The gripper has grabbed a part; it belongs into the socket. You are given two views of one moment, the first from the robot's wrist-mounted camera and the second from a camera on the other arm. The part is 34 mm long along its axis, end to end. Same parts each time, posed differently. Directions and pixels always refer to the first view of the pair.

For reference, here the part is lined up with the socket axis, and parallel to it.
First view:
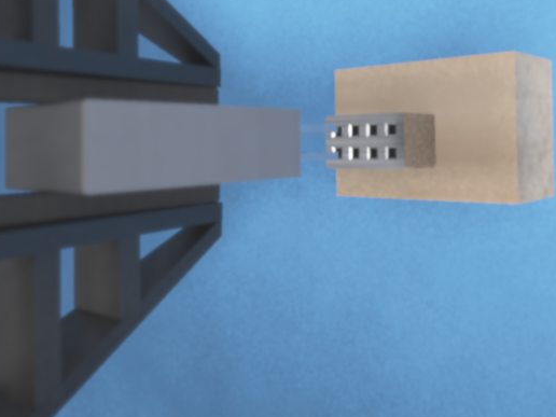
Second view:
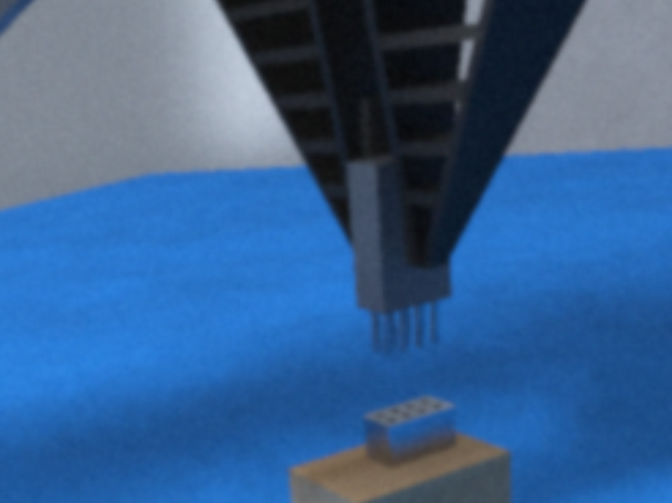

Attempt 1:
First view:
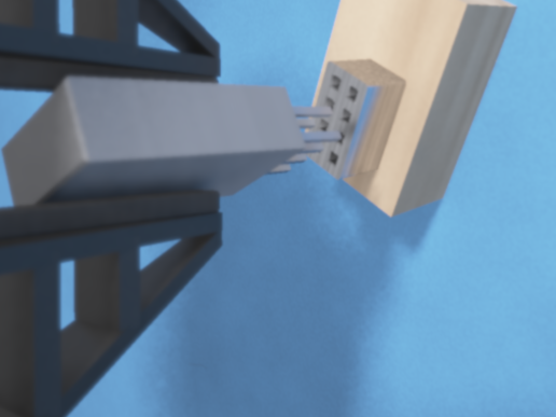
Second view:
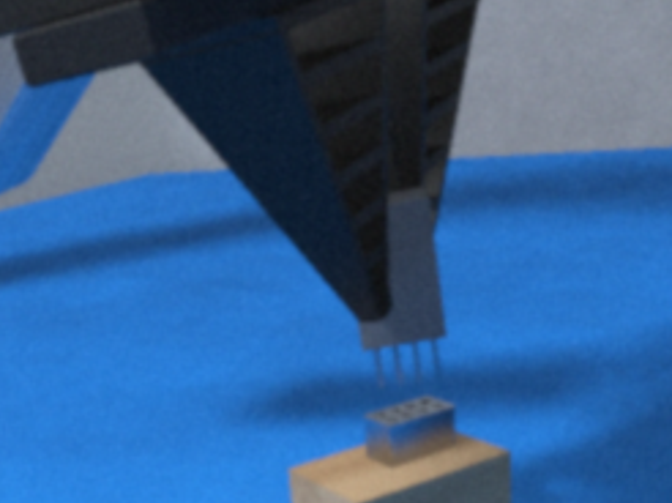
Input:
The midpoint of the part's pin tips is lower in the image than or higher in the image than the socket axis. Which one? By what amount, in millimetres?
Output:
lower, 2 mm

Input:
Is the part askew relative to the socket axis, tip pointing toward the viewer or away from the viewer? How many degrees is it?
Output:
away, 3.7°

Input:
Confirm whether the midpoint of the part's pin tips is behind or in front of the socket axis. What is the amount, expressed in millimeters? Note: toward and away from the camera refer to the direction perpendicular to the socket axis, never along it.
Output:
0 mm

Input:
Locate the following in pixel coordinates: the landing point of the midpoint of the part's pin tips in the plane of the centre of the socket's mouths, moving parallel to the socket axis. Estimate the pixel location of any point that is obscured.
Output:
(337, 135)

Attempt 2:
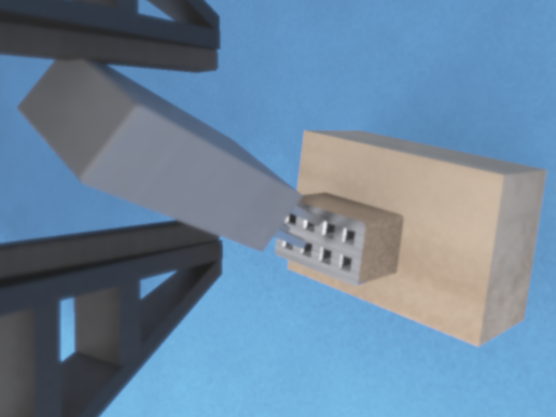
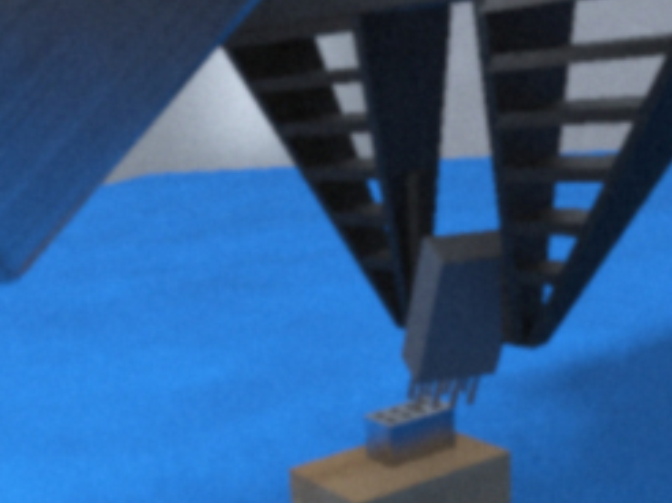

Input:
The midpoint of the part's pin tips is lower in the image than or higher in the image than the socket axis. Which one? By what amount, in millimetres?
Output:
higher, 4 mm

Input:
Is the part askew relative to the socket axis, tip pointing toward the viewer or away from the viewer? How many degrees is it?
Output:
away, 13.6°

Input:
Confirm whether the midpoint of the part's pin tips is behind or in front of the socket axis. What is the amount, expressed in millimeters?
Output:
behind, 4 mm

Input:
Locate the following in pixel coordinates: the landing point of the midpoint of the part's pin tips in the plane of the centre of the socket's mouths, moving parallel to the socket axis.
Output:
(293, 211)

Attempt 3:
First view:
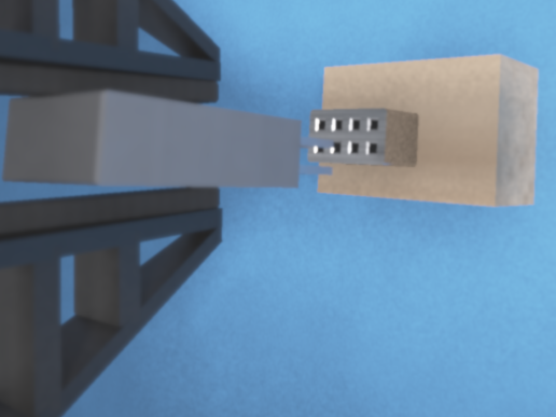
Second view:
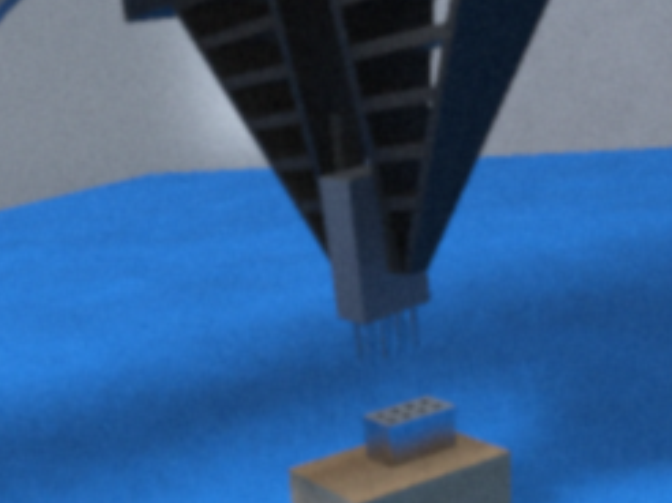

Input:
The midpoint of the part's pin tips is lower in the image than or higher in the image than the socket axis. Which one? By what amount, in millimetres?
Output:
lower, 4 mm

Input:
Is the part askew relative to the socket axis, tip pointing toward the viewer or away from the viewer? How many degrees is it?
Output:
away, 4.3°

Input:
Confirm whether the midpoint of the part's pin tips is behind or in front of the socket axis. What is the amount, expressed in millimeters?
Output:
in front, 1 mm

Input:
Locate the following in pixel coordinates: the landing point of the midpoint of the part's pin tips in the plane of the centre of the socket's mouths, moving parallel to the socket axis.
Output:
(350, 160)
